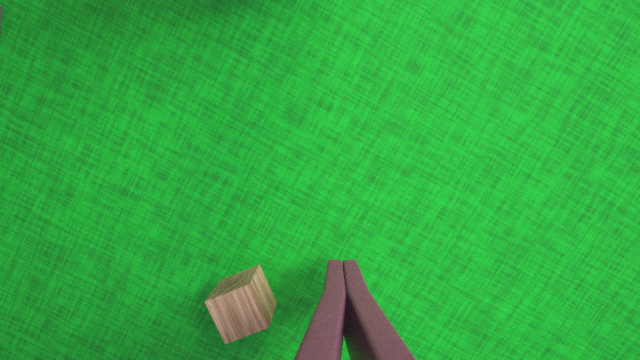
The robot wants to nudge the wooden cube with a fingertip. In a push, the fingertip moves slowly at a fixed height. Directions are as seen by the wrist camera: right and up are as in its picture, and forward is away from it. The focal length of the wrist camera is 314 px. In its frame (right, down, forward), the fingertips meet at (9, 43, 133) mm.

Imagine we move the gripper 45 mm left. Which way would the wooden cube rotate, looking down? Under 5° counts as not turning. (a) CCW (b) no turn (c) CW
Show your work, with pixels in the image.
The push goes from (341, 281) to (235, 281).
In the image, it goes mostly left.
The center of mass is at (243, 301). Projected to the push's height, it's at (241, 305).
The push's line passes above the center of mass.
Pushing left, above the center of mass, turns it counterclockwise.
Answer: a
